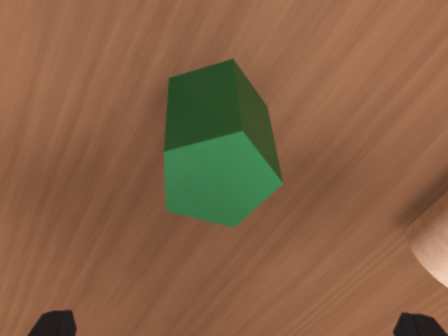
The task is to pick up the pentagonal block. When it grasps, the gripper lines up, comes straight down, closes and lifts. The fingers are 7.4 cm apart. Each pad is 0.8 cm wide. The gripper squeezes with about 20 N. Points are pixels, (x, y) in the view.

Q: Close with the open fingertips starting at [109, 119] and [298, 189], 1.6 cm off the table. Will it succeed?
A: Yes
